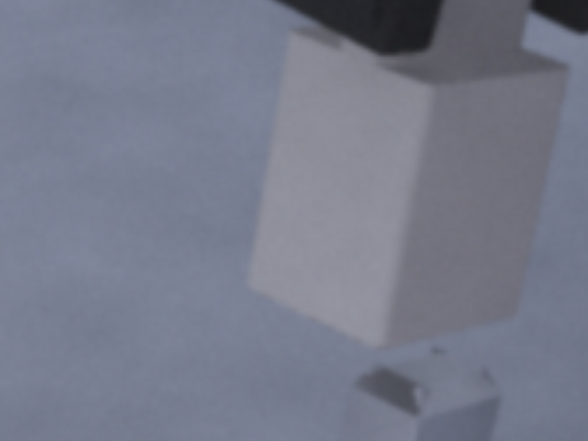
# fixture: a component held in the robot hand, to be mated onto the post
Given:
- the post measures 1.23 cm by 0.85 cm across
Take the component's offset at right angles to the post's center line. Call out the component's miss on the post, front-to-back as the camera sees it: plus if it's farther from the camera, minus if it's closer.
-2.0 mm
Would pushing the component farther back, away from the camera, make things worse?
No
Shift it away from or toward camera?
Away
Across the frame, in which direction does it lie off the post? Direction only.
left
